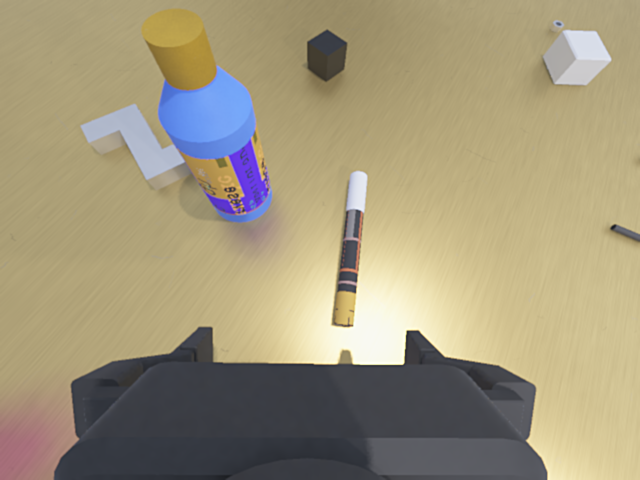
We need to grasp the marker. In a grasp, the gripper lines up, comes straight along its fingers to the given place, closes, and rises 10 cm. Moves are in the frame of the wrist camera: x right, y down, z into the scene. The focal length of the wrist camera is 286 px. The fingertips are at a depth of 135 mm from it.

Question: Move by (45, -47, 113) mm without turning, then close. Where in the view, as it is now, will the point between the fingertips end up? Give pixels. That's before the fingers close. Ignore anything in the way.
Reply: (366, 244)

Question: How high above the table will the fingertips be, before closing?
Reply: 10 mm

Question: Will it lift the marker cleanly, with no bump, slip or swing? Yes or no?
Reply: Yes

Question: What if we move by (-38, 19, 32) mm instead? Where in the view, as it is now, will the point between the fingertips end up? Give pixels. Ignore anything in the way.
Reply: (246, 359)

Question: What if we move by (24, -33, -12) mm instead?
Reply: (364, 279)

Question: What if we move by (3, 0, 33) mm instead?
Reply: (317, 325)

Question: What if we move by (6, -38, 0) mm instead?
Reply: (322, 266)
